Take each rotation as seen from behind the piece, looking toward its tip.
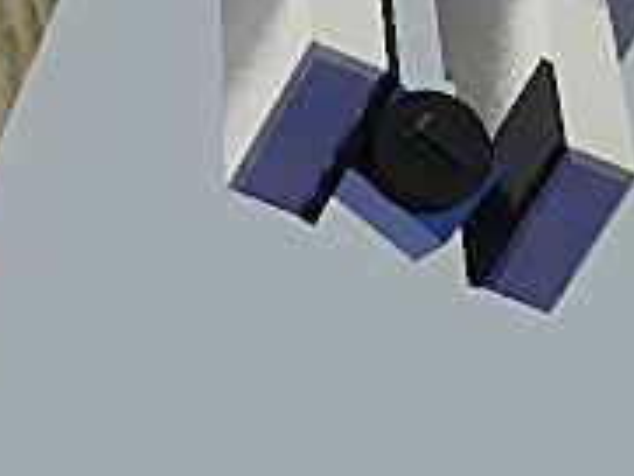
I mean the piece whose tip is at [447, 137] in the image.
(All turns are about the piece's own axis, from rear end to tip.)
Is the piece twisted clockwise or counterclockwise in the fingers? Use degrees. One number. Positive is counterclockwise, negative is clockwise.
19
